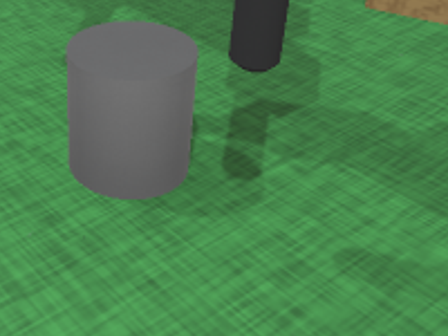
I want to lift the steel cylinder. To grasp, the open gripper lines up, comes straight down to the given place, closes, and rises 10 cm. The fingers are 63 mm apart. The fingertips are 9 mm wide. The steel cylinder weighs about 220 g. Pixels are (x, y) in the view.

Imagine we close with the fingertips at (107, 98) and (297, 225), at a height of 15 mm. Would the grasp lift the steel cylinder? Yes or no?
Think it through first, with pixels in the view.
Way in: a finger hits the steel cylinder at (88, 31).
Answer: No
